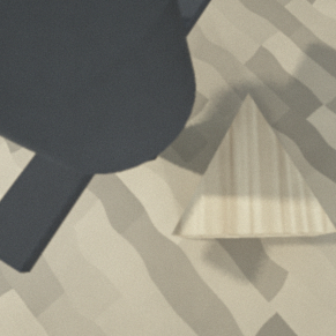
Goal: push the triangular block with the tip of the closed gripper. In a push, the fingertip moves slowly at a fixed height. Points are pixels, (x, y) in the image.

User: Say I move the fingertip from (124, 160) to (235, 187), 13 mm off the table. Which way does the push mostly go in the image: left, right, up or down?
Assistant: right

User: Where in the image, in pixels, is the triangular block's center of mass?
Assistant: (250, 189)

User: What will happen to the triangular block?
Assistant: It slides along with almost no turn.
